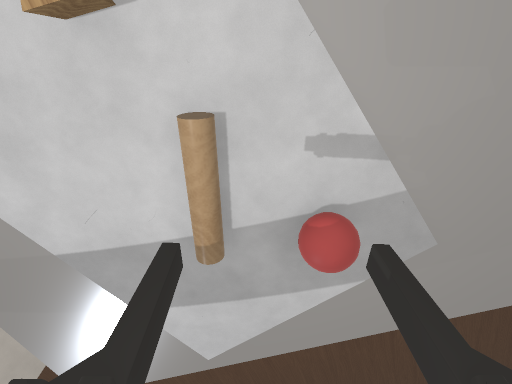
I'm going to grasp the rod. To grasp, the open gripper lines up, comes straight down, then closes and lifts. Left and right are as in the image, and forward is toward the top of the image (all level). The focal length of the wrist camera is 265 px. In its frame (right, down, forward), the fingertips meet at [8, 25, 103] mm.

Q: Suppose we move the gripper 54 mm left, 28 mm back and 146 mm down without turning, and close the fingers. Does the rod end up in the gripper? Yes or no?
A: Yes
